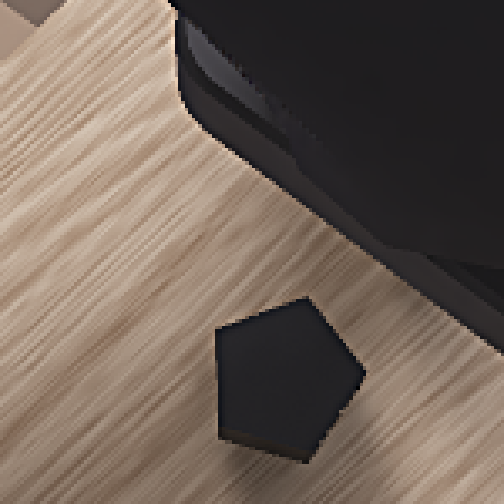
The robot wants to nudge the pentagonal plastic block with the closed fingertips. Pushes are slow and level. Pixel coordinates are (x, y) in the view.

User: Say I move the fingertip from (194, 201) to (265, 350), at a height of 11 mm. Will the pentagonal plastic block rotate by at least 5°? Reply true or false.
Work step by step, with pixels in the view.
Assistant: In the view, it goes mostly down.
The center of mass is at (282, 383).
The push's line passes through the center of mass.
Pushing down, through the center of mass, slides it with almost no turn.
Answer: false
